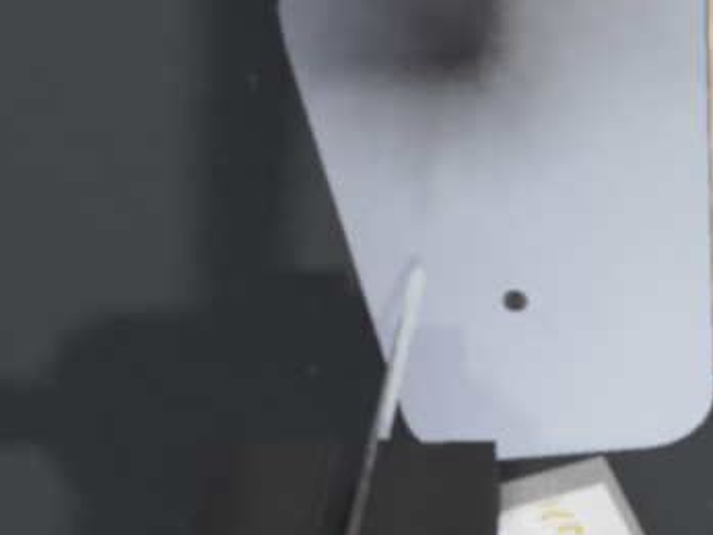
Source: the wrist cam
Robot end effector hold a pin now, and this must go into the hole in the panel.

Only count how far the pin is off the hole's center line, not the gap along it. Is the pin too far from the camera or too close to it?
Too close to the camera, by 7.1 mm.

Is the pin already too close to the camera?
Yes

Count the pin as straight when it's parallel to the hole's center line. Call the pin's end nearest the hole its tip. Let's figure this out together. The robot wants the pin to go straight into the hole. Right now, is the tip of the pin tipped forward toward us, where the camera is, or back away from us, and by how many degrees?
Forward toward us, 3 degrees.
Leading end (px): (420, 265)
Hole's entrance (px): (515, 301)
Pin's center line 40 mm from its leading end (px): (368, 479)
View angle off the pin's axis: 37°
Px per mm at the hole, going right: 6.8

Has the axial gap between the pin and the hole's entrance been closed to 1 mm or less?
No
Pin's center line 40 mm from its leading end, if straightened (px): (378, 466)
